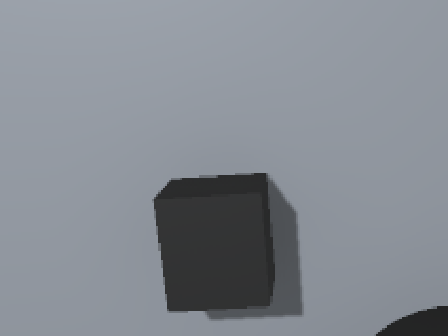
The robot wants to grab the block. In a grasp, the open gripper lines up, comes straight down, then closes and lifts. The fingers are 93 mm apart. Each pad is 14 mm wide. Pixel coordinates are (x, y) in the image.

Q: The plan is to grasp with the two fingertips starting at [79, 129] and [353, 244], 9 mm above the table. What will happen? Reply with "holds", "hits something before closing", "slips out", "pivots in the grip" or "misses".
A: holds
